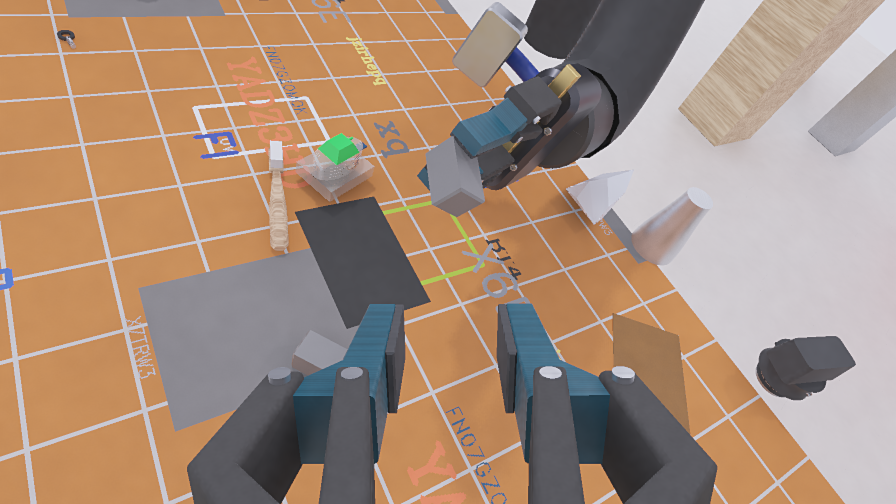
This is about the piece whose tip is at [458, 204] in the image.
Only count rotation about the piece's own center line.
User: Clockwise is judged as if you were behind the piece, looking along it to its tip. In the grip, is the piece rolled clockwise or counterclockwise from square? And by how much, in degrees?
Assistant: 15° counterclockwise
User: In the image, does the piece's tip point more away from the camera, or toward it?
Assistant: Toward
